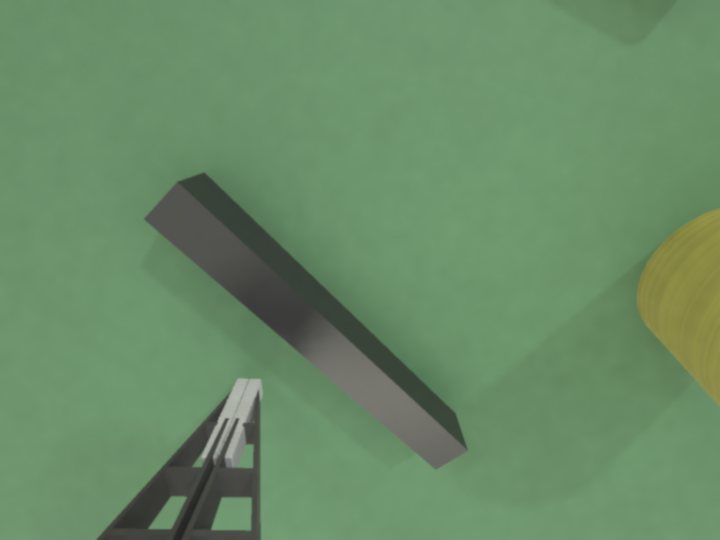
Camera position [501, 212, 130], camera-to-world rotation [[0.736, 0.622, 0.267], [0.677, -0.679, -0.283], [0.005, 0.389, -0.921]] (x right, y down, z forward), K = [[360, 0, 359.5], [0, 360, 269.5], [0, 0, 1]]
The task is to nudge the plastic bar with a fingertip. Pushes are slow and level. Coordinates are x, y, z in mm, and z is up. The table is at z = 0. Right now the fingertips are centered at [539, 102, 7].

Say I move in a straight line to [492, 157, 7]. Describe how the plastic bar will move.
It slides, and turns clockwise by about 15° (seen from above).
